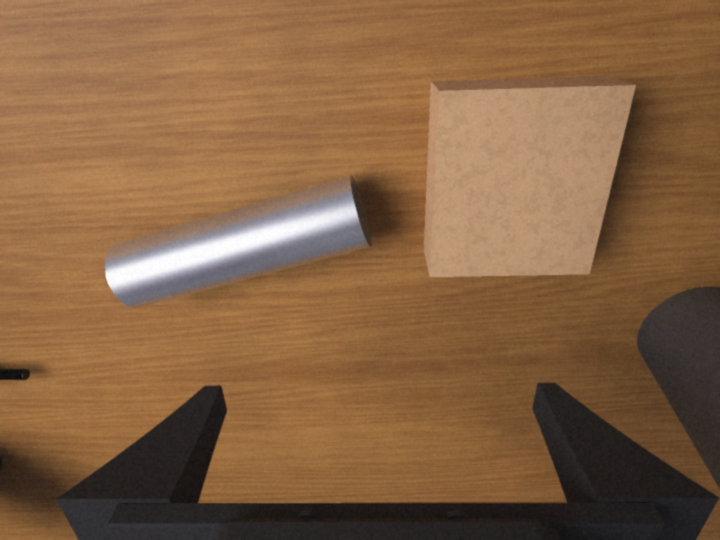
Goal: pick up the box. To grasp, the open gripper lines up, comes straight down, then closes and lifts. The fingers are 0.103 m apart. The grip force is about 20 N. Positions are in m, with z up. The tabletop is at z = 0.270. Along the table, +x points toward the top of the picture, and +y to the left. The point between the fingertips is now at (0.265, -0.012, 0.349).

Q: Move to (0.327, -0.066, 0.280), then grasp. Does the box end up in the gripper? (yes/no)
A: yes

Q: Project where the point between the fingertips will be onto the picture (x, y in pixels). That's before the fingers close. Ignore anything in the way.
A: (513, 153)

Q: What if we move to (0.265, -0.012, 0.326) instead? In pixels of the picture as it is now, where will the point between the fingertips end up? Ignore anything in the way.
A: (375, 352)

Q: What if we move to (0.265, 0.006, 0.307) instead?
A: (331, 321)

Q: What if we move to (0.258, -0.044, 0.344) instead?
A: (469, 402)
